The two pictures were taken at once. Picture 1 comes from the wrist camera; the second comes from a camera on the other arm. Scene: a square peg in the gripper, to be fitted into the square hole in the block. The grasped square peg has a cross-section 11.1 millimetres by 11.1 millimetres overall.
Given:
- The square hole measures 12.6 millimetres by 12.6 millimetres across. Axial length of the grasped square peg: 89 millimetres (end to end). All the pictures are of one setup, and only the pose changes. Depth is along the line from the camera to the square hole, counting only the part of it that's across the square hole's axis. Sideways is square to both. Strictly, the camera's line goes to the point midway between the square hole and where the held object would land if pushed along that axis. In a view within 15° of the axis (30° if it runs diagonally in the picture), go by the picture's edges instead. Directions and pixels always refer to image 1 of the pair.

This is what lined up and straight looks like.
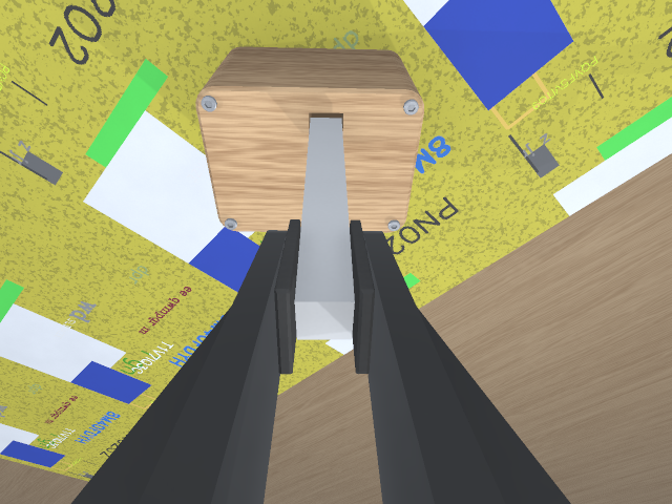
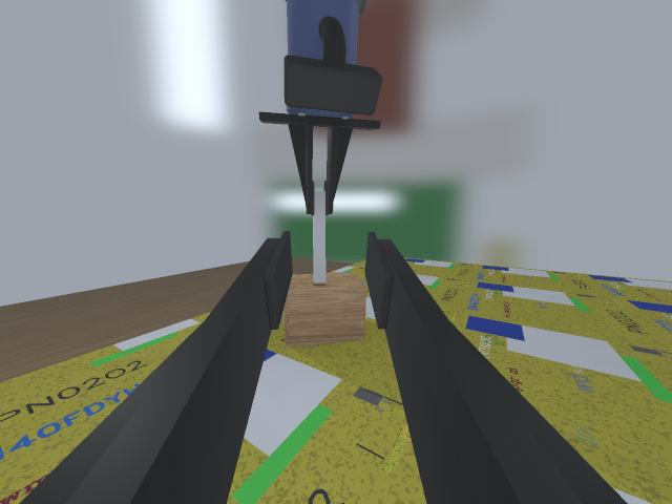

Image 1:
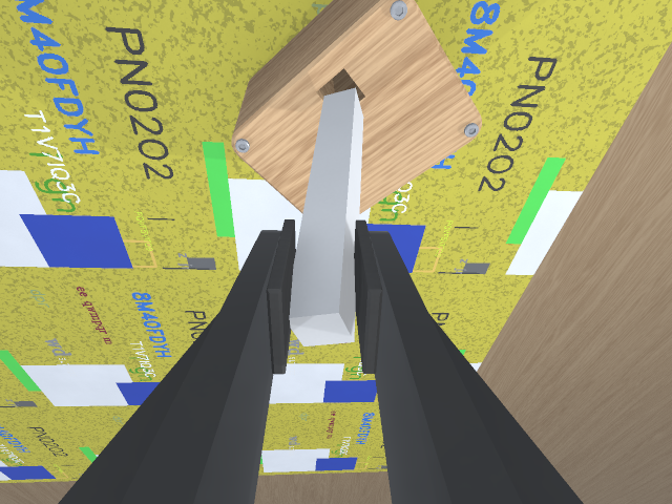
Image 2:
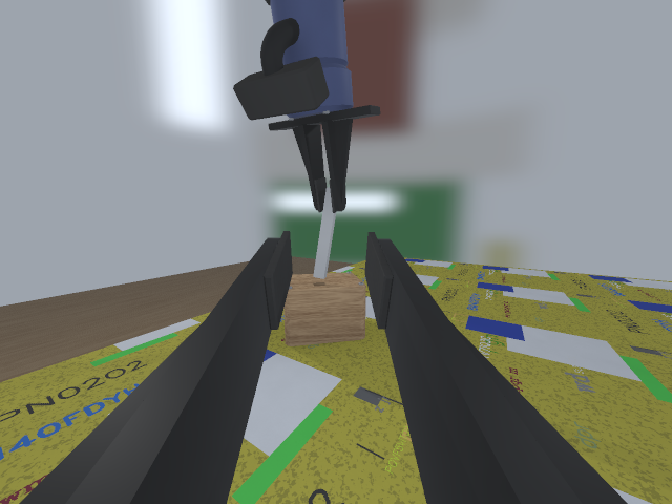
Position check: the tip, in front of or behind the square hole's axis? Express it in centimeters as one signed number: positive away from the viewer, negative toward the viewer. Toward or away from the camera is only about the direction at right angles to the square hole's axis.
0.18
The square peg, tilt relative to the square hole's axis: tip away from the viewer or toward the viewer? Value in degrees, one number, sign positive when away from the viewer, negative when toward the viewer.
-4
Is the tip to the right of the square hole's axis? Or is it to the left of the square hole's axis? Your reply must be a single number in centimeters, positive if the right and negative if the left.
0.04
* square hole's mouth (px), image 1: [341, 94]

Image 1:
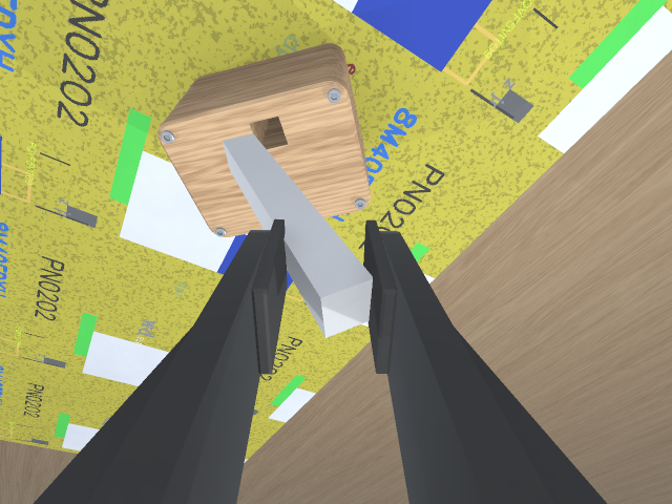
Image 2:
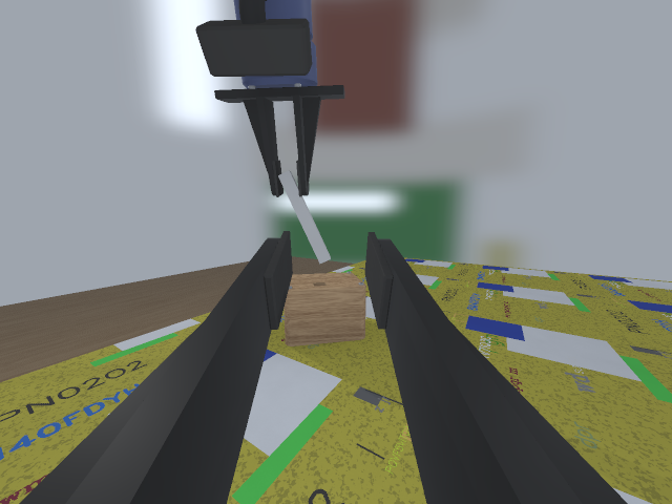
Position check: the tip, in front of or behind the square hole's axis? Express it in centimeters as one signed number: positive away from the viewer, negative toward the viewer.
-0.21
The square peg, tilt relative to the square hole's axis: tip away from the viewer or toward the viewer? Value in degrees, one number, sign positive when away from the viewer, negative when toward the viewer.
15
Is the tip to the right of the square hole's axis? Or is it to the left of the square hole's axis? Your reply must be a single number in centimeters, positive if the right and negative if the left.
-0.78
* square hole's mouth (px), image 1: [268, 134]

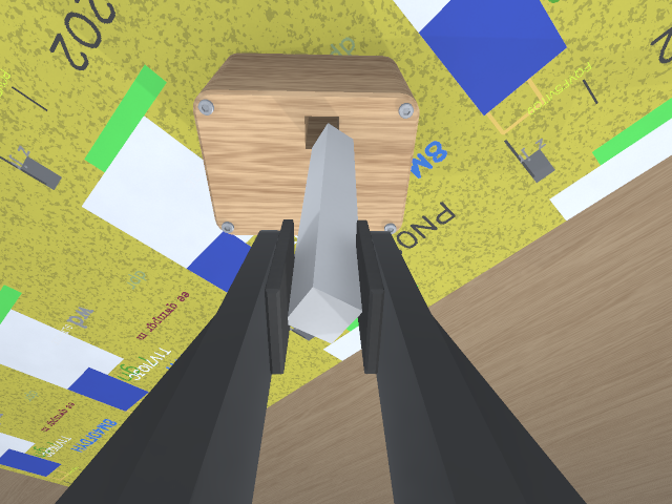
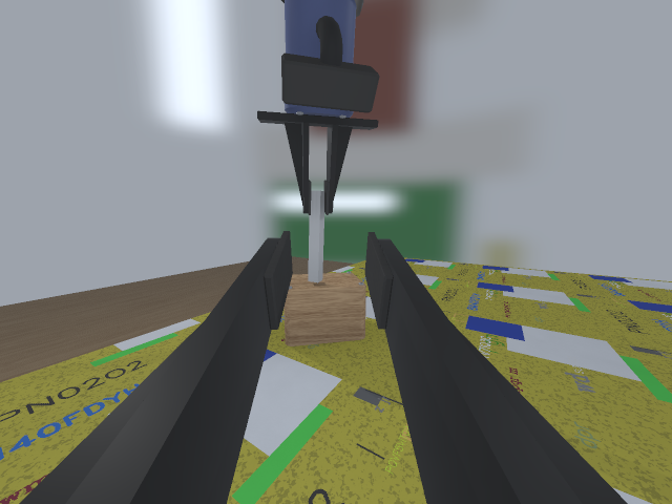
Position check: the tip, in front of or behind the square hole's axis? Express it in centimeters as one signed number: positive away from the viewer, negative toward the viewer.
0.26
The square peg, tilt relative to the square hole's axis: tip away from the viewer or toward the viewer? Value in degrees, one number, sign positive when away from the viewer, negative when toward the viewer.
2
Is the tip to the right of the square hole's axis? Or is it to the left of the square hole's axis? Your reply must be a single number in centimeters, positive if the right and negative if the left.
0.40
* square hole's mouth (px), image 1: [321, 133]
